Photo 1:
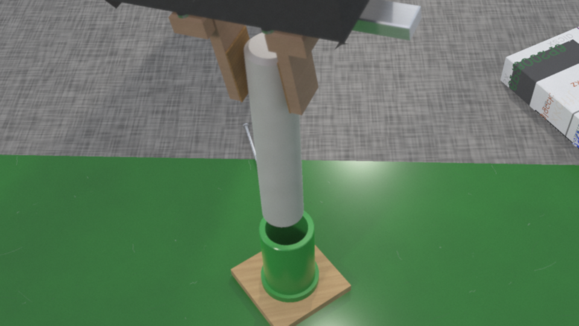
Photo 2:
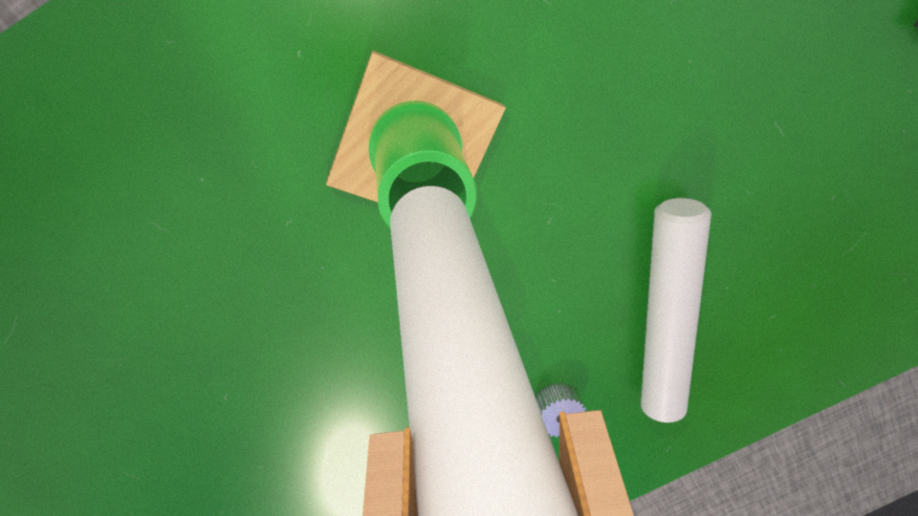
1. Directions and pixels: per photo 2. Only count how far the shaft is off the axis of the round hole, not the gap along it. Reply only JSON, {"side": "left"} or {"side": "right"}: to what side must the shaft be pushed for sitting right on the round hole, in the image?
{"side": "right"}
